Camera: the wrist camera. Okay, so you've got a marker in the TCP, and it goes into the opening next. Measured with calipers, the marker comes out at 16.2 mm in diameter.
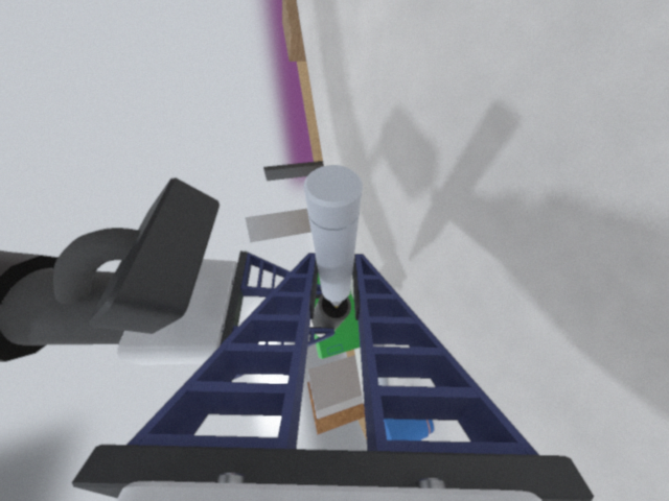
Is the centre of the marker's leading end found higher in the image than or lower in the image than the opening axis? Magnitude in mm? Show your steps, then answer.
Leading end at [336, 306], opening at [335, 304]
Gap along the axis ≈ 13.7 mm
Pushed straight in, it lands at [332, 312]
Its miss has a component of 8.1 px down in the image
Scale that way ≈ 1.29 px/mm
Offset = 8.1 / 1.29 = 6.3 mm
Answer: Lower, 6.3 mm

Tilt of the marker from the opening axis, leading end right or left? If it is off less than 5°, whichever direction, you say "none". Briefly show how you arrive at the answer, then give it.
Leading end at [336, 306]
50 mm back along its center line: [335, 276]
If it were straight, that would be at [359, 273]
The difference has a component of 22.9 px left
At about 1.89 px/mm, that's 22.9 / 1.89 = 12.1 mm
Its tail end leans asin(12.1 / 50) = 14° that way, so its leading end points right
Answer: Right

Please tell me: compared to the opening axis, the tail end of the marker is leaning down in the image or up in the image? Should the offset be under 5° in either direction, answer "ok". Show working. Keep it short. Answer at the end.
Leading end at [336, 306]
50 mm back along its center line: [335, 276]
If it were straight, that would be at [359, 273]
The difference has a component of 4.2 px down in the image
At about 1.74 px/mm, that's 4.2 / 1.74 = 2.4 mm
Its tail end leans asin(2.4 / 50) = 3° that way, so its leading end points up in the image
Answer: ok

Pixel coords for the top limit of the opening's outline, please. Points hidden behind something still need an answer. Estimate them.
[335, 291]

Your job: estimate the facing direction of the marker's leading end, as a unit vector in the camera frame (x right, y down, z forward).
[0.02, 0.51, 0.86]

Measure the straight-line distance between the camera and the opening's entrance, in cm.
17.7 cm

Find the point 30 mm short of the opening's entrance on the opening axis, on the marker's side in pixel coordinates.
[345, 288]

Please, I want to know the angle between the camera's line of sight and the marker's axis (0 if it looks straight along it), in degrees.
17°

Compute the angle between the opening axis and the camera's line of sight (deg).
24°

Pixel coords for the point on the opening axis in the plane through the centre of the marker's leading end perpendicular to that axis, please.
[339, 297]
